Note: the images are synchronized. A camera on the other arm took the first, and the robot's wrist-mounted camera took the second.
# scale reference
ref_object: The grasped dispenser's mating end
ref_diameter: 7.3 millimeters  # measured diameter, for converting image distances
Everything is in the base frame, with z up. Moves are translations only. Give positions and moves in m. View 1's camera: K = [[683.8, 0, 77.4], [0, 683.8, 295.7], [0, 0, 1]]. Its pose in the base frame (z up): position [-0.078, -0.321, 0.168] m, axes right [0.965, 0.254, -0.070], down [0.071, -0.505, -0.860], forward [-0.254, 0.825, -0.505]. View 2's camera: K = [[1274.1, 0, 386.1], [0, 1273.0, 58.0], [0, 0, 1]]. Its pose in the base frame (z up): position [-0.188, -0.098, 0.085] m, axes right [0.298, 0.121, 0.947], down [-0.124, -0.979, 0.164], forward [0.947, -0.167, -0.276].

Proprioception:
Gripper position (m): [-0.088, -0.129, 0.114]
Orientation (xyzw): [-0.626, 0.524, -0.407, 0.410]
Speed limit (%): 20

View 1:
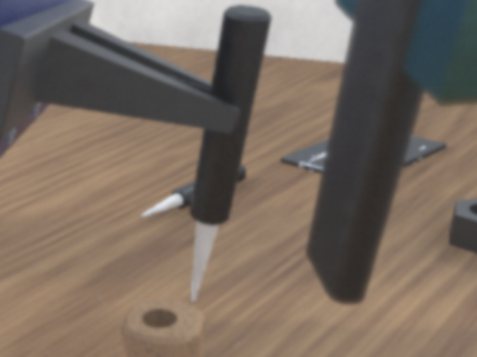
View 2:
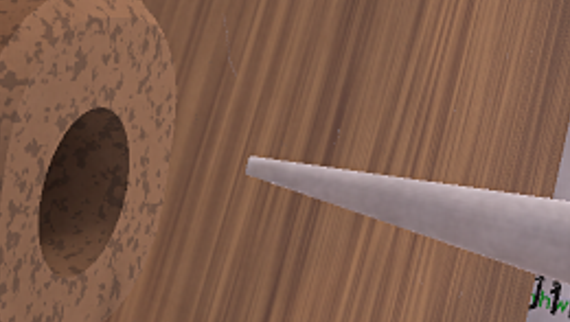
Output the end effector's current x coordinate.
-0.088 m
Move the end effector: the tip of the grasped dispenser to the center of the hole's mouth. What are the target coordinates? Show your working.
Now at [-0.088, -0.129, 0.114]
Move by [-0.011, -0.001, -0.008]
x: -0.088 - 0.011 = -0.099
y: -0.129 - 0.001 = -0.130
z: 0.114 - 0.008 = 0.106
Final answer: [-0.099, -0.130, 0.106]
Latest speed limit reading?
20%
